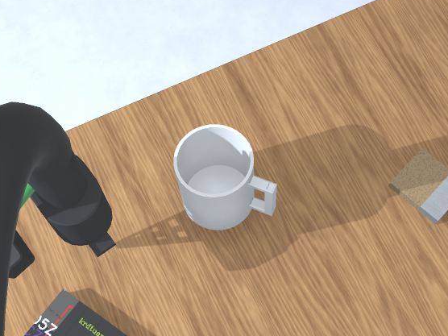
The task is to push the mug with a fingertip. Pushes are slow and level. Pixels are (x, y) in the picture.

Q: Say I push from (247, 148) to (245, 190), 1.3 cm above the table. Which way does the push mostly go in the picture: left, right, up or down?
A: down

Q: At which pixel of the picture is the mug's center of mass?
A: (221, 183)

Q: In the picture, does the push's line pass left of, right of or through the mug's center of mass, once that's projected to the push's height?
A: Right of it

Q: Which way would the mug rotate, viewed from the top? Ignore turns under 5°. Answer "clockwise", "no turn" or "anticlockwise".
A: clockwise
